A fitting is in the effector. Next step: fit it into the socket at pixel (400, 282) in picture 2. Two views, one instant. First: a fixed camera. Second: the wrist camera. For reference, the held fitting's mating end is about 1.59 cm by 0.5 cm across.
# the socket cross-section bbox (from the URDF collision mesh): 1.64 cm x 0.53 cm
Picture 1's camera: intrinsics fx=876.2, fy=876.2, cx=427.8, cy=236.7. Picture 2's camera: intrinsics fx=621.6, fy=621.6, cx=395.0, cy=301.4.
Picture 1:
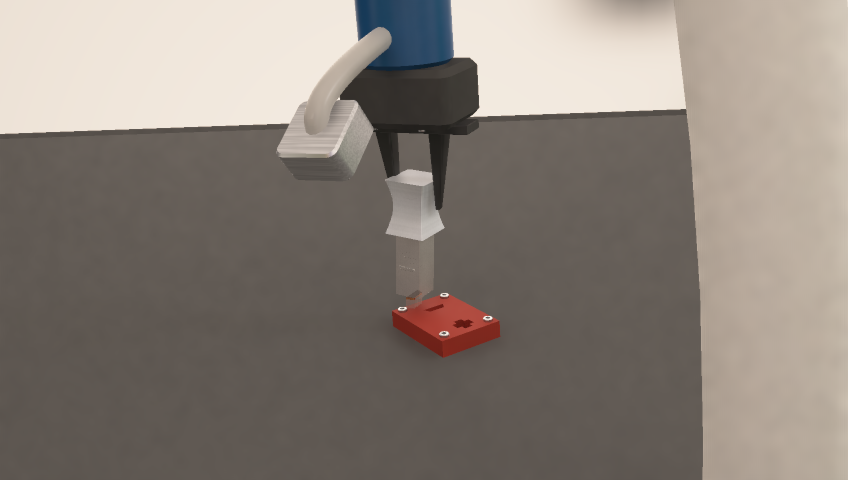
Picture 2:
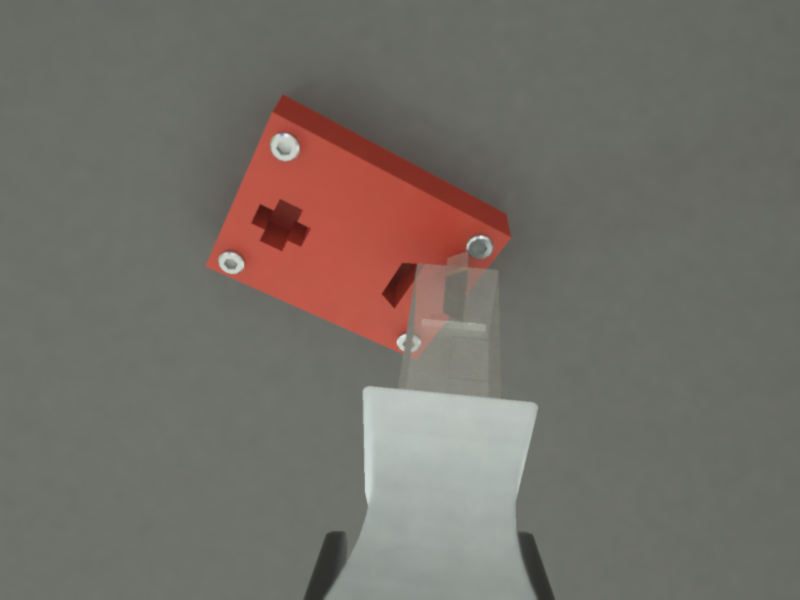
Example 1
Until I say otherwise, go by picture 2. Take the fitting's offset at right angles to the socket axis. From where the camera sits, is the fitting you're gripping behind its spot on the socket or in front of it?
In front
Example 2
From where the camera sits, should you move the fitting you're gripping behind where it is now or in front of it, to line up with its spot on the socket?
Behind
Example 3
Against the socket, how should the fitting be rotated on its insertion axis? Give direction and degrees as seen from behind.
Clockwise 27°
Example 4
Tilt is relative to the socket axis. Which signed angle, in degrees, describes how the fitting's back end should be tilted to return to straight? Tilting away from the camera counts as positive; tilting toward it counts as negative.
-2°
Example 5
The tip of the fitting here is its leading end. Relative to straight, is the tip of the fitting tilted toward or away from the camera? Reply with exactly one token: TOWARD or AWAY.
TOWARD
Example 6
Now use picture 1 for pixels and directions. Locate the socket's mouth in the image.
(435, 308)
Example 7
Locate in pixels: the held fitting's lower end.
(414, 305)
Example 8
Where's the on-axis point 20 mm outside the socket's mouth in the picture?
(433, 281)
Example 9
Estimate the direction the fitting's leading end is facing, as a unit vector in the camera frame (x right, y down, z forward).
[-0.01, 0.94, 0.34]
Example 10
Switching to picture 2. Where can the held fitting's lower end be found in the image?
(455, 275)
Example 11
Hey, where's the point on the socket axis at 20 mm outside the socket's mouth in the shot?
(397, 331)
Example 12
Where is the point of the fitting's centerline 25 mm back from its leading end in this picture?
(451, 342)
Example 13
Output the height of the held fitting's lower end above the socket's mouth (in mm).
1.8
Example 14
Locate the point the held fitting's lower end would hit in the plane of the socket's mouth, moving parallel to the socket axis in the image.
(455, 271)
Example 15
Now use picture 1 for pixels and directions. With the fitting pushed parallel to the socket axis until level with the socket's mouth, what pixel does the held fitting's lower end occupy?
(415, 307)
